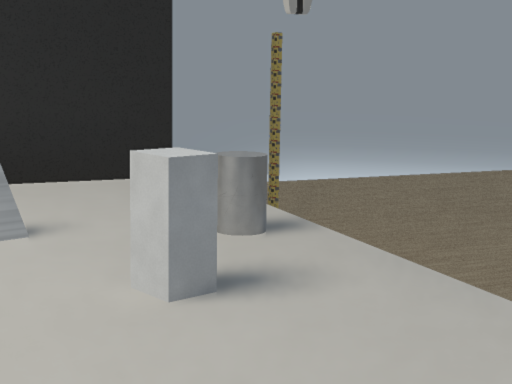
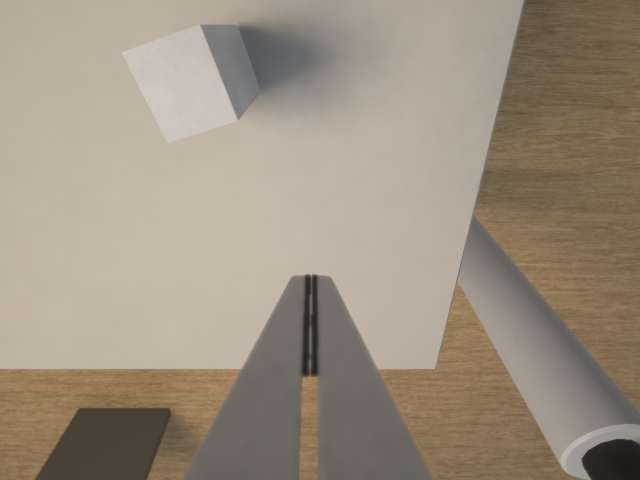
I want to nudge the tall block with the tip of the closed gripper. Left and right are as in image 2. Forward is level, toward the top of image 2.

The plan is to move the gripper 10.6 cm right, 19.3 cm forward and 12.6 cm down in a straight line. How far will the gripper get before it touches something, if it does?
All the way
